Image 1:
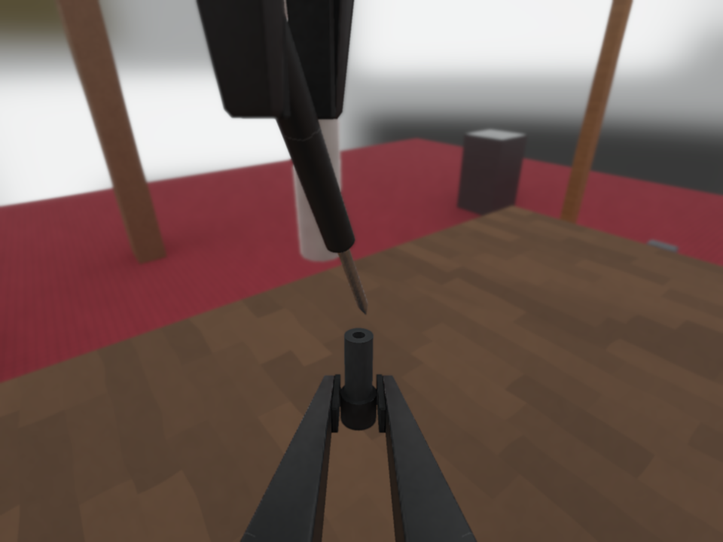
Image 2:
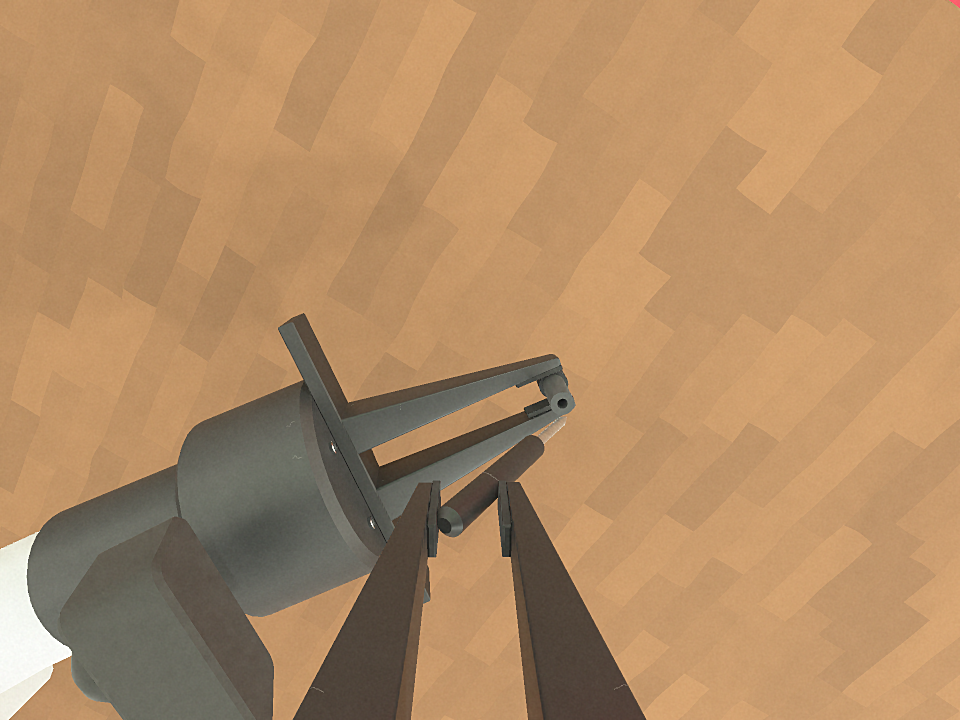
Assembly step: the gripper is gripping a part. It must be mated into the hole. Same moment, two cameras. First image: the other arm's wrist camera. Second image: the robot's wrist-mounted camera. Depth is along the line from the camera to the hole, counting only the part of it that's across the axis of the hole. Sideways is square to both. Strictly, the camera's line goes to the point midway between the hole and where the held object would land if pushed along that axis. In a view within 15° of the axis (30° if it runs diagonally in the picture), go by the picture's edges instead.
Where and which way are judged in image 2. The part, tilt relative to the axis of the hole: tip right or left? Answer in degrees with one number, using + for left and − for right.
-25
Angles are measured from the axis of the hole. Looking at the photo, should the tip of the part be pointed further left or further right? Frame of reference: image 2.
It should be pointed further left.
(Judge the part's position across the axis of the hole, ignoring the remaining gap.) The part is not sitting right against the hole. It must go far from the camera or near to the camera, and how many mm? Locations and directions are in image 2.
Near to the camera, by 2.1 mm.
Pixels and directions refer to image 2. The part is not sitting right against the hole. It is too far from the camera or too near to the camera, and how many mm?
Too far from the camera, by 2.1 mm.
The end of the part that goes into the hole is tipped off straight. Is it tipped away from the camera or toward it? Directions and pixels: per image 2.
away
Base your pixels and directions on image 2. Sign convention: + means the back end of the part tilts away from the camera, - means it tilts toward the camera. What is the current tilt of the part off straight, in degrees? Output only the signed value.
-16
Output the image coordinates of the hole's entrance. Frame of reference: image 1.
(358, 335)
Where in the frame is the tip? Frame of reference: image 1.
(366, 314)
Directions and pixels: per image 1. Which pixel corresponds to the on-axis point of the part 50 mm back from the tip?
(317, 177)
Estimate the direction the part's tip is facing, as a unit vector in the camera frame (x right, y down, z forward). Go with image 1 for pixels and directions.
[0.22, 0.66, 0.72]
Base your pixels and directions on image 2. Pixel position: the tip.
(566, 417)
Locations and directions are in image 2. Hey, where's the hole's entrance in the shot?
(562, 403)
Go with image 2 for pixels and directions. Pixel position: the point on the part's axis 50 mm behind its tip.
(506, 470)
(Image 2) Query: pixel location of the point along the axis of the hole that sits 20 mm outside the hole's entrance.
(572, 425)
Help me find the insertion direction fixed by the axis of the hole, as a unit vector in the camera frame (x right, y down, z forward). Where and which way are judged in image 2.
[-0.01, -0.28, 0.96]
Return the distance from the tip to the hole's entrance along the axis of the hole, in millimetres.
7.6 mm
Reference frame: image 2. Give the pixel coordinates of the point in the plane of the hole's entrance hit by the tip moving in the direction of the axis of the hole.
(562, 409)
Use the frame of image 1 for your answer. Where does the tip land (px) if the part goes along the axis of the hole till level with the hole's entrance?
(365, 336)
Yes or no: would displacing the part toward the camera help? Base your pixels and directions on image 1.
No
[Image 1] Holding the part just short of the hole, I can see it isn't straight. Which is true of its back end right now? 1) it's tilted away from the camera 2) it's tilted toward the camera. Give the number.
2
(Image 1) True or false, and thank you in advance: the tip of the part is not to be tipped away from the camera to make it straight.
True
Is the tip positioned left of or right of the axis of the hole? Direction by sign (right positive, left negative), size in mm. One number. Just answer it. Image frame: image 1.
+2.2
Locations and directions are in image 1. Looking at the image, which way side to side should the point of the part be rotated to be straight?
Left
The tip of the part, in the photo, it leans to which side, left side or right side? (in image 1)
right
